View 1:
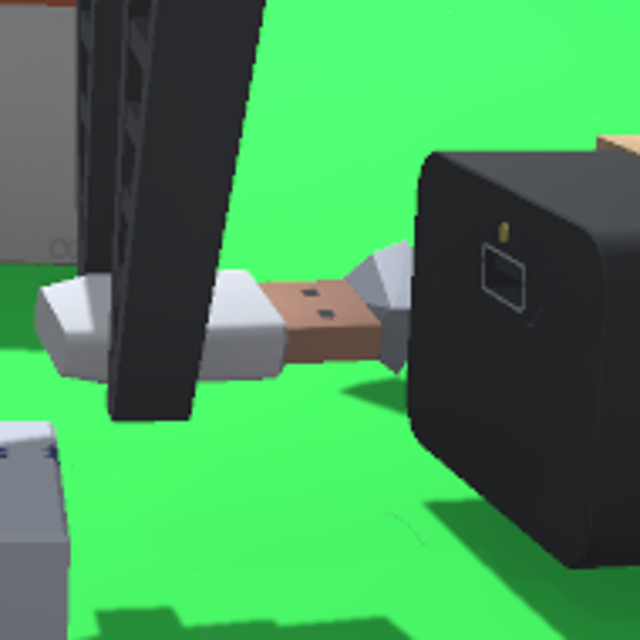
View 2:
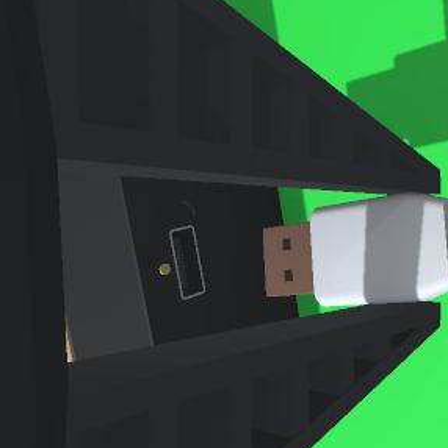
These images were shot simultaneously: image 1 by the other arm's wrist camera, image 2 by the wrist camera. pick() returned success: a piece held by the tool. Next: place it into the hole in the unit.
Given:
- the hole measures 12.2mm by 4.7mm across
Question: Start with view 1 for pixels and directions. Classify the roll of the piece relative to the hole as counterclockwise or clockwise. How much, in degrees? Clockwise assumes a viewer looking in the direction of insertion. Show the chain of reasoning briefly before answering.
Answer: Across its tip, its midline runs from (359, 336) to (365, 301)
Matched to the hole, that would run from (361, 338) to (363, 299)
So it's rolled about 13° clockwise
Final answer: clockwise, 13°

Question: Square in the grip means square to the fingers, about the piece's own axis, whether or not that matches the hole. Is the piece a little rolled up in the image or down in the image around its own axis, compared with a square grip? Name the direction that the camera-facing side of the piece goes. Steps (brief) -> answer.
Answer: Across its tip, its midline runs from (359, 336) to (365, 301)
Square in the fingers, that would run from (360, 337) to (364, 301)
So it's rolled about 2° down in the image
Final answer: down

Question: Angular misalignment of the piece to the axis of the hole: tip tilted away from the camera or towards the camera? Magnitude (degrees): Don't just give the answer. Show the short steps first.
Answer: Tip at (362, 319)
30 mm back along its center line: (108, 329)
If it were straight, that would be at (103, 326)
The difference has a component of 4.0 px towards the camera
At about 2.01 px/mm, that's 4.0 / 2.01 = 2.0 mm
Its back end leans asin(2.0 / 30) = 4° that way, so its tip points away from the camera
Final answer: away, 4°

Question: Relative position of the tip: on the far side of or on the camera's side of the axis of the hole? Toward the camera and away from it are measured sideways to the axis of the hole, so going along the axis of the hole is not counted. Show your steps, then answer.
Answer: View 1: tip at (362, 319), hole at (503, 277)
View 2: tip at (272, 262), hole at (187, 262)
Let g be the gap along the axis, d the offset away from view 1's camera, and s the offset downward in view 1
s ≈ 4.4 mm
In view 1 it looks 16.0 mm out along the axis: 0.93 g + 0.37 d = 16.0
In view 2 it looks 0.4 mm across the axis (down is positive): 0.9 d - 0.44 s = 0.4
Solving: g = 16.2 mm, d = 2.6 mm
Final answer: far side

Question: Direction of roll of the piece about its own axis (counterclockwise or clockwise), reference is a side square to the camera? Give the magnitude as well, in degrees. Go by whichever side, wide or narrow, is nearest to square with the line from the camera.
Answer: clockwise, 28°

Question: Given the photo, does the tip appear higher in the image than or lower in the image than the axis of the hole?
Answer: lower
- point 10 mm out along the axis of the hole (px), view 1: (420, 279)
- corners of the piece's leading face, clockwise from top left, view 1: (346, 278), (384, 325), (378, 361), (341, 313)
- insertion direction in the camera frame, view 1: [0.95, -0.01, 0.30]
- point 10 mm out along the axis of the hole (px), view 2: (226, 261)
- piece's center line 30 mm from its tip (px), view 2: (417, 246)
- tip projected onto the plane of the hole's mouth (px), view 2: (209, 263)
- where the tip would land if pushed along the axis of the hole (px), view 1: (495, 315)
